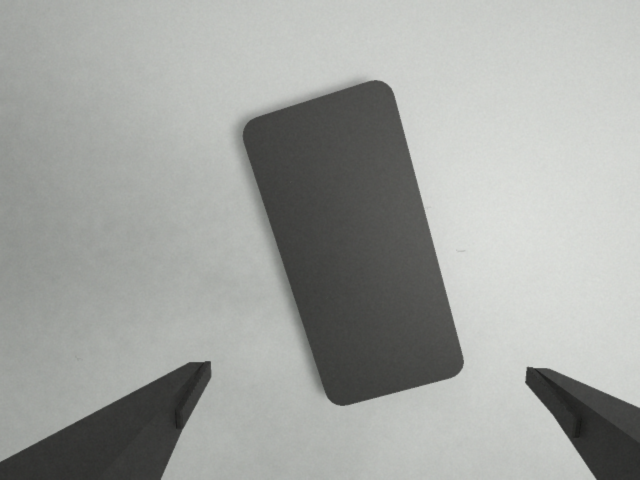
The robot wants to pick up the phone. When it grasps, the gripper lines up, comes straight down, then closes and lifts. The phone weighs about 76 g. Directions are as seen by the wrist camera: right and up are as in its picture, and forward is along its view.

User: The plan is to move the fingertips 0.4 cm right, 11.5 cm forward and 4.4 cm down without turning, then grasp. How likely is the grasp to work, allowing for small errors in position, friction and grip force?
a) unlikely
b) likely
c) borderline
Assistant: a

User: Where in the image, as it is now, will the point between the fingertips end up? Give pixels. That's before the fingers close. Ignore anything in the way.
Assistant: (350, 390)

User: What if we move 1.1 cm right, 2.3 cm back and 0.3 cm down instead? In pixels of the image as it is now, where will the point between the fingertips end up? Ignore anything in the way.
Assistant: (431, 420)

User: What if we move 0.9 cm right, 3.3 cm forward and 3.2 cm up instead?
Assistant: (383, 245)

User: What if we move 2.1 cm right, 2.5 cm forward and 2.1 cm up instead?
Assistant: (424, 282)
